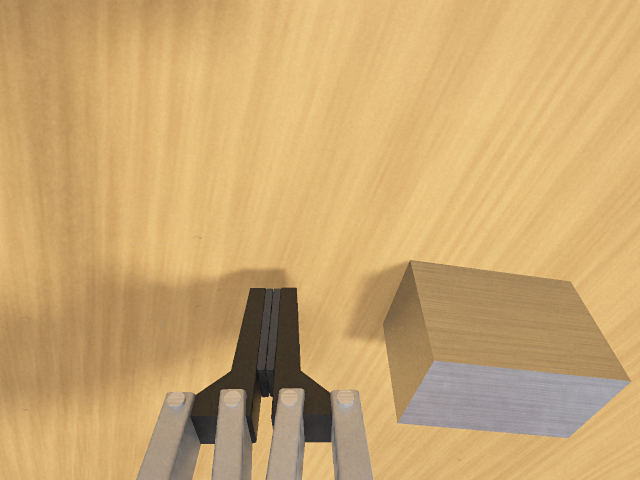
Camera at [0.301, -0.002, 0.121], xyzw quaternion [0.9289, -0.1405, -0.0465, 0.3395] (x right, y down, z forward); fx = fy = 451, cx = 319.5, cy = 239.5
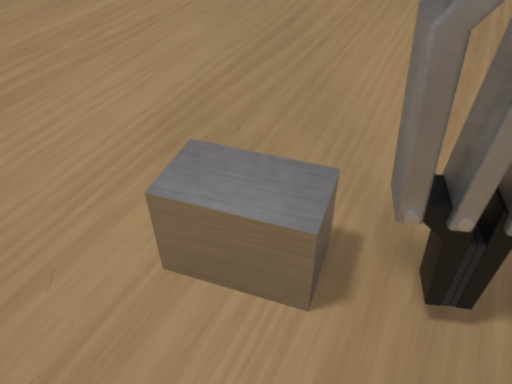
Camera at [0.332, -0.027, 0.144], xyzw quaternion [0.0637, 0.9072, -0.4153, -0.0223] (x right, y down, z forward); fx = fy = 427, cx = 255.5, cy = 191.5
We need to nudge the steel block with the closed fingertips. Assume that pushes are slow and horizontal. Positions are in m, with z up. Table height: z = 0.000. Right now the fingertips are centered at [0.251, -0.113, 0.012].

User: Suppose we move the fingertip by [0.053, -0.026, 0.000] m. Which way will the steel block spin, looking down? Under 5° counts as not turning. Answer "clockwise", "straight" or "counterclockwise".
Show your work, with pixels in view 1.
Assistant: The push goes from [274, 303] to [434, 318].
In view 1, it goes mostly right.
The center of mass is at [488, 348]. Projected to the push's height, it's at [481, 327].
The push's line passes through the center of mass.
Pushing right, through the center of mass, slides it with almost no turn.
Answer: straight

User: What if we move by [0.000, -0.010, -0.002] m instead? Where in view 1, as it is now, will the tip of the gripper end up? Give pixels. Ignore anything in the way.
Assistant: [285, 315]

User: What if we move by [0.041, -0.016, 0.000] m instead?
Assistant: [395, 307]

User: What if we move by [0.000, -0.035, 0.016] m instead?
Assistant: [305, 395]

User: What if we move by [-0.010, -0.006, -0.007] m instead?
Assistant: [258, 305]

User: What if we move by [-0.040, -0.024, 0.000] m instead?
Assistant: [204, 361]
